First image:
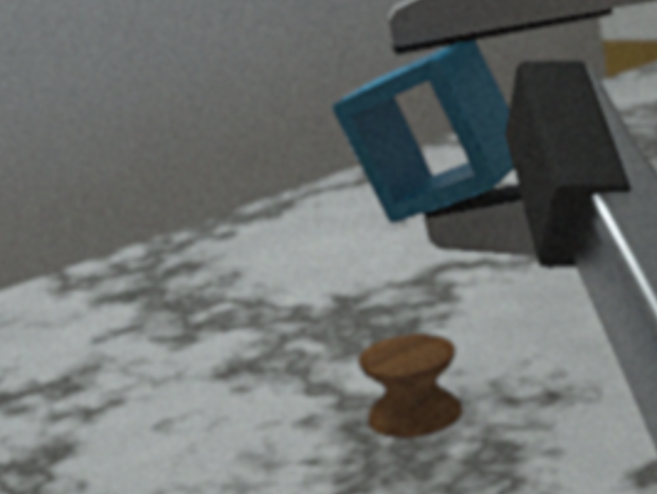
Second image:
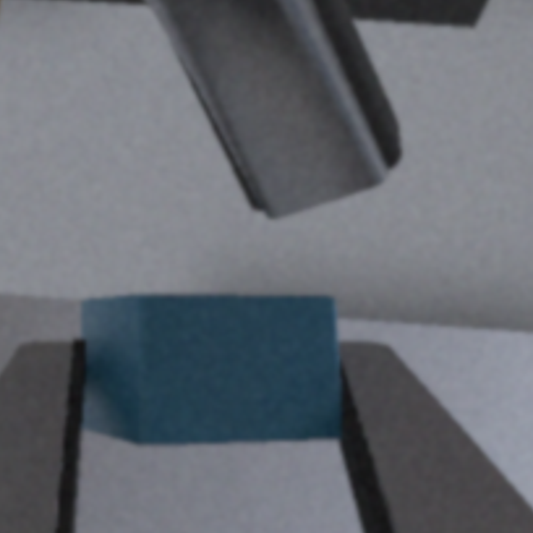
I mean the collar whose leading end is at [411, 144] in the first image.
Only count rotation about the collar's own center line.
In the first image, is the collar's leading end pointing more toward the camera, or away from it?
toward

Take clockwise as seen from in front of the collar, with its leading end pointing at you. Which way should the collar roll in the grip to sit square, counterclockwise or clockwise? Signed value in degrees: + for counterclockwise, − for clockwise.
-19

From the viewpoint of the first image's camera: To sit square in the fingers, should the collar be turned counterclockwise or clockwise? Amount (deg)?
19 degrees clockwise

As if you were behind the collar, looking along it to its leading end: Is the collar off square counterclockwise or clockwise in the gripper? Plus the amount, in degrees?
19 degrees clockwise

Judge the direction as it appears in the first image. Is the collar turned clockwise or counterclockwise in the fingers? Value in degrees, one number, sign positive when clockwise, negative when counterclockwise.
-19
